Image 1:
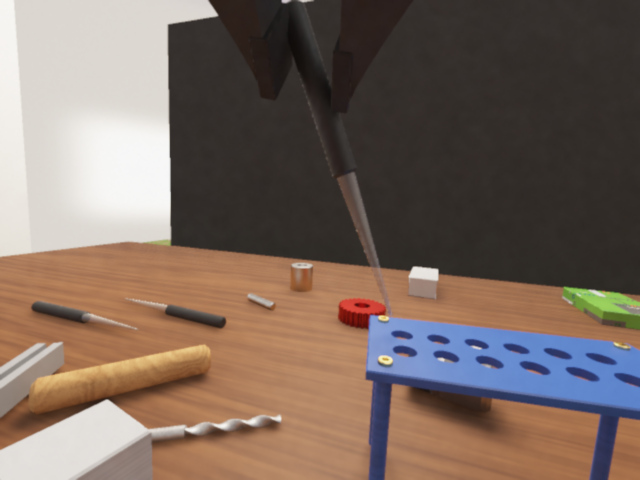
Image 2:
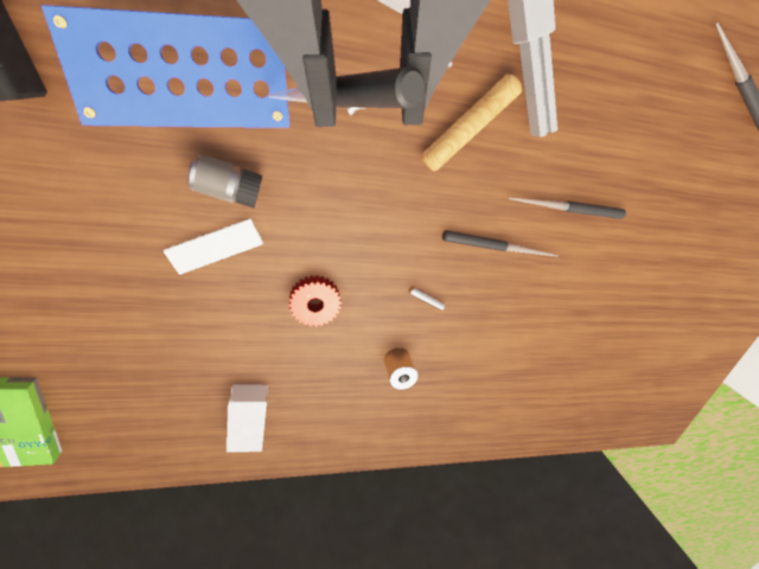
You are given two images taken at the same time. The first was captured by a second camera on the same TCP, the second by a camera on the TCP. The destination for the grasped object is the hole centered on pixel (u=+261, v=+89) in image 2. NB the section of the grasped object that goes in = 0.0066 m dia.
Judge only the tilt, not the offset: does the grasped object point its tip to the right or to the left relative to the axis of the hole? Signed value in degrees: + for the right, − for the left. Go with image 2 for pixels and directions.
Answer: -21.2
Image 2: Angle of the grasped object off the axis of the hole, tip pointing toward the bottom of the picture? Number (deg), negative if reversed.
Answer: +2.6
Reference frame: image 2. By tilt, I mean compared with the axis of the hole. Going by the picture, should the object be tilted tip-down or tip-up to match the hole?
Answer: tip-up
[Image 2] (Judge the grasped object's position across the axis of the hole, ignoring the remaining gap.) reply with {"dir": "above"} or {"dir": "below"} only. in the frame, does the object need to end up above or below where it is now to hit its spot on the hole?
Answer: {"dir": "above"}
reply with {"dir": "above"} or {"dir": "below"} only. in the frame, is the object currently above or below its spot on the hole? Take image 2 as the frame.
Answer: {"dir": "below"}
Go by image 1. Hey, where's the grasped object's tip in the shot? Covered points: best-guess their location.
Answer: [391, 315]
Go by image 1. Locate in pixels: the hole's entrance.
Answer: [401, 334]
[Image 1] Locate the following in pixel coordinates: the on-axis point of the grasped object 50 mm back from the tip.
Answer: [349, 186]
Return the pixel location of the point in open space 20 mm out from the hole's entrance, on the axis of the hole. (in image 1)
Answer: [406, 281]
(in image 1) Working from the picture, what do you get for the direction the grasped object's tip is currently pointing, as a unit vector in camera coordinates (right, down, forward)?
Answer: [0.32, 0.94, 0.10]
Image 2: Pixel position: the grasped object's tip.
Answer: [269, 95]
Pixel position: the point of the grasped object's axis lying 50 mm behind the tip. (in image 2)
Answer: [311, 93]
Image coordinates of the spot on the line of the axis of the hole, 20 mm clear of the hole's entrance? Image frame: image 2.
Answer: [257, 90]
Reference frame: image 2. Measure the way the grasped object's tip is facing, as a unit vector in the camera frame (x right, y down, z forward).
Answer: [-0.53, -0.38, 0.76]
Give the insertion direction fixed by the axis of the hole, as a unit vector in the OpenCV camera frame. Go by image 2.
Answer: [-0.19, -0.48, 0.85]
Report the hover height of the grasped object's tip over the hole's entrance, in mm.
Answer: 6 mm
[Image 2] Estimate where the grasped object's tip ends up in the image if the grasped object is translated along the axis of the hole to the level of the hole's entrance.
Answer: [270, 95]
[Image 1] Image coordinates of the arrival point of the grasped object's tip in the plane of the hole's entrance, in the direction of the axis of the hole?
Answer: [389, 330]
